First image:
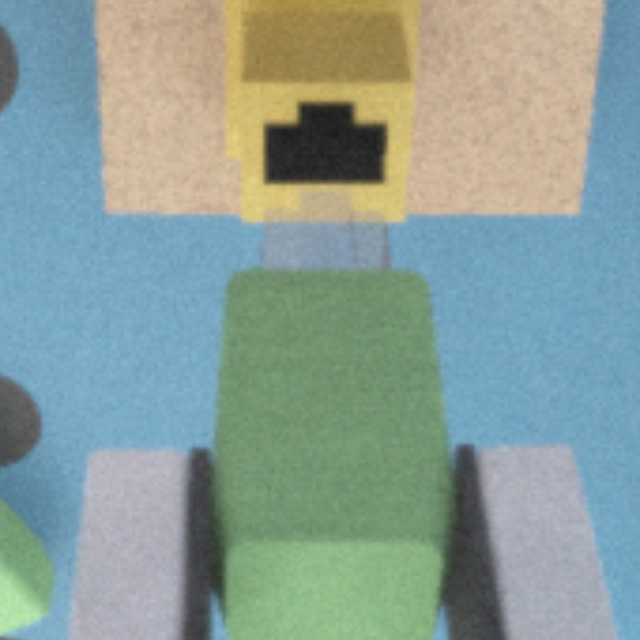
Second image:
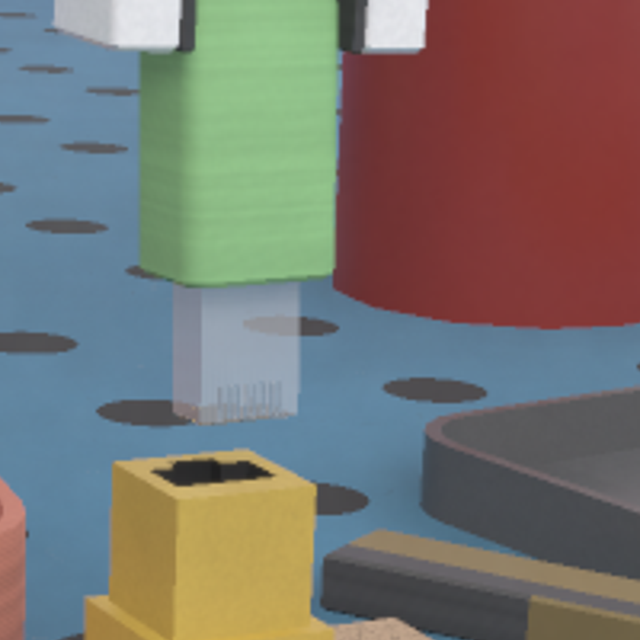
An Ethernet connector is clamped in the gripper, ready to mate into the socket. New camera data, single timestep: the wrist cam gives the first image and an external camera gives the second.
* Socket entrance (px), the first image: (325, 153)
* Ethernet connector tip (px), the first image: (323, 238)
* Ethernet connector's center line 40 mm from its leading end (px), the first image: (330, 519)
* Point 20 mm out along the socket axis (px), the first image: (332, 269)
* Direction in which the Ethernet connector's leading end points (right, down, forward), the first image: [0.03, -0.44, 0.90]
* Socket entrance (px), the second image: (213, 473)
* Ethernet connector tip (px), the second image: (235, 414)
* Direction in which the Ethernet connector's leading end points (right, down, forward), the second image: [-0.02, 0.96, 0.29]
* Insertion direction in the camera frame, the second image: [-0.05, 0.95, 0.31]
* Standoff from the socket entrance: 7.7 mm
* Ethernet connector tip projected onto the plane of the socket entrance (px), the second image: (232, 485)
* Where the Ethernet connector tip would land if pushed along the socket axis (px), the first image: (321, 195)

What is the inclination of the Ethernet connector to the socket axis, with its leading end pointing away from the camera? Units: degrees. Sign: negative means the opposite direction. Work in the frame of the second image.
-1

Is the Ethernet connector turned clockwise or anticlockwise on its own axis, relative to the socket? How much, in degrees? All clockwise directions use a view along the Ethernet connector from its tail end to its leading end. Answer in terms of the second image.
0 degrees

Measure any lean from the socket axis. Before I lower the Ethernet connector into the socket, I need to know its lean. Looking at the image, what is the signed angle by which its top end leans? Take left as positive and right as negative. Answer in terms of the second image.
2°

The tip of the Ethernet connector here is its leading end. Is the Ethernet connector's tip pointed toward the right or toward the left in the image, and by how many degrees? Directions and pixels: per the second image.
Toward the right, 2°

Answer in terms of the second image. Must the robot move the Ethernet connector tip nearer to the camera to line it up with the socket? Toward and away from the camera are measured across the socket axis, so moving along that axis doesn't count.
No

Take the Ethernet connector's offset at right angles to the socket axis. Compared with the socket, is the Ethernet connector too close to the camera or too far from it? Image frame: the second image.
Too close

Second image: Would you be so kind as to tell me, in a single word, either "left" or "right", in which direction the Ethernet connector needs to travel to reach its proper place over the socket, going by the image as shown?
left

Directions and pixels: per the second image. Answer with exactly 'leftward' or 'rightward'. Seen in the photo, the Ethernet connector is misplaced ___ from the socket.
rightward

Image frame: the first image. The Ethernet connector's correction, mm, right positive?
0.6 mm

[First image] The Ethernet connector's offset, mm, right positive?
-0.6 mm
